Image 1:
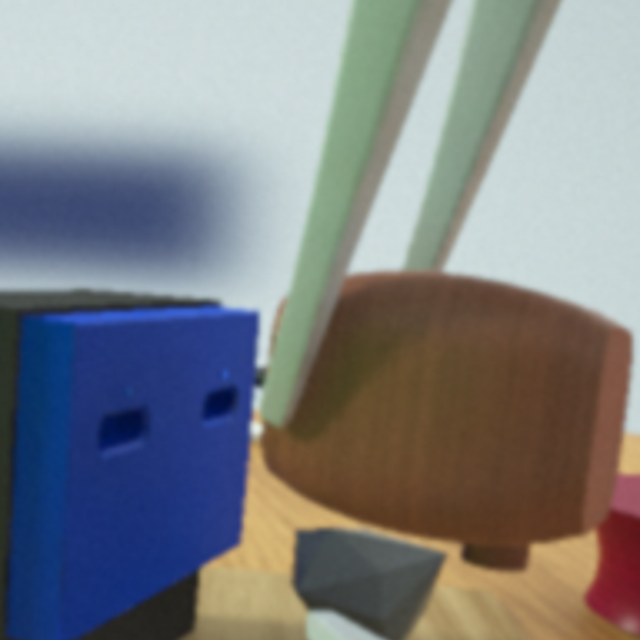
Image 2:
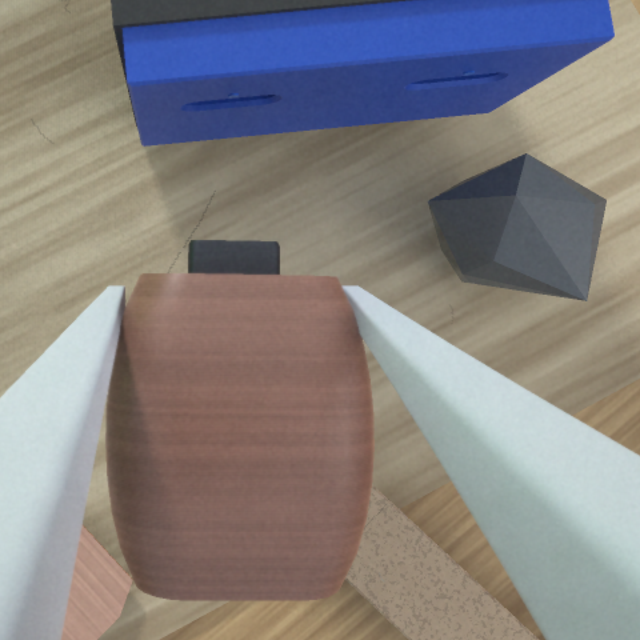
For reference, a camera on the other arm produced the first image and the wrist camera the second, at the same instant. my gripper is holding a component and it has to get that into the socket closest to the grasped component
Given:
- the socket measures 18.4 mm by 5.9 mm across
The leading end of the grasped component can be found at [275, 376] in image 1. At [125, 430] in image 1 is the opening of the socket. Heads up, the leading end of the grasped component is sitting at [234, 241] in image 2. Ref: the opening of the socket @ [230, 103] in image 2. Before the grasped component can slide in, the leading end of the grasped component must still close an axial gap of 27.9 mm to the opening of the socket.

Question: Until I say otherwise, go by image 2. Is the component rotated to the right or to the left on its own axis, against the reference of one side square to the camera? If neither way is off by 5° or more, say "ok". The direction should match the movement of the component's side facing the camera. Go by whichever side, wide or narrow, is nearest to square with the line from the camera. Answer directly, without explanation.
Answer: Right

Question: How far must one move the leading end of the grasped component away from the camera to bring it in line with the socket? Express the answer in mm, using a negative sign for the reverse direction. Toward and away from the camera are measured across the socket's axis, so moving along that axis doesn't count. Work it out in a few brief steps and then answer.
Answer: Image 2: tip at [234, 241], socket at [230, 103]
Image 1: tip at [275, 376], socket at [125, 430]
Let g be the gap along the axis, d the offset away from image 2's camera, and s the offset to the right in image 2
s ≈ -2.2 mm
In image 2 it looks 24.0 mm out along the axis: 0.97 g + 0.24 d = 24.0
In image 1 it looks -12.1 mm across the axis (down is positive): 0.96 d - 0.27 s = -12.1
Solving: g = 28.0 mm, d = -13.2 mm
Answer: 13.2

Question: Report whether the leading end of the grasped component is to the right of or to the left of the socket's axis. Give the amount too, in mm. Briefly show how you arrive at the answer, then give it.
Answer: Tip at [234, 241], socket at [230, 103]
Gap along the axis ≈ 27.9 mm
Pushed straight in, it lands at [217, 87]
Its miss has a component of 11.5 px to the left
Scale that way ≈ 5.31 px/mm
Offset = 11.5 / 5.31 = 2.2 mm
Answer: Left, 2.2 mm

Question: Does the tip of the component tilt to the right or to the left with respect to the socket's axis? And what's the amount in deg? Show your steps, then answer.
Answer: Tip at [234, 241]
50 mm back along its center line: [232, 540]
If it were straight, that would be at [266, 539]
The difference has a component of 33.8 px to the left
At about 6.0 px/mm, that's 33.8 / 6.0 = 5.6 mm
Its back end leans asin(5.6 / 50) = 6° that way, so its tip points to the right
Answer: Right, 6°

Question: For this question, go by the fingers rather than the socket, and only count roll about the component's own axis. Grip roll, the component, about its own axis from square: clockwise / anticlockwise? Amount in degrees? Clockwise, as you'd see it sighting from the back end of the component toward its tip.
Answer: Clockwise, 3°
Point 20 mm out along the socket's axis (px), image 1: [231, 446]
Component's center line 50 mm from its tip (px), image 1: [582, 423]
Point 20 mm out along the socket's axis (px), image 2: [242, 203]
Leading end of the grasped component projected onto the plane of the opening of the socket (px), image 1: [121, 358]
